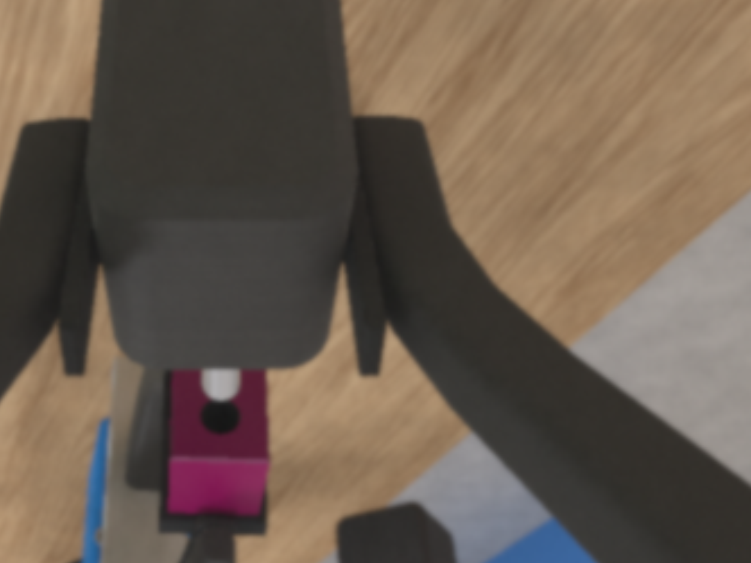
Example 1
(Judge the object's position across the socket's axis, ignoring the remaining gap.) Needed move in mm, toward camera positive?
-6.2 mm

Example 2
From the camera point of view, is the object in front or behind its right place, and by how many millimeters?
In front, 6.2 mm

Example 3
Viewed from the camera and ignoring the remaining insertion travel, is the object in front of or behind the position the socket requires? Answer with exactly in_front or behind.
in_front

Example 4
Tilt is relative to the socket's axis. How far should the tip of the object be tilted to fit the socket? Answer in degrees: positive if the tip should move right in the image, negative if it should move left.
-3°
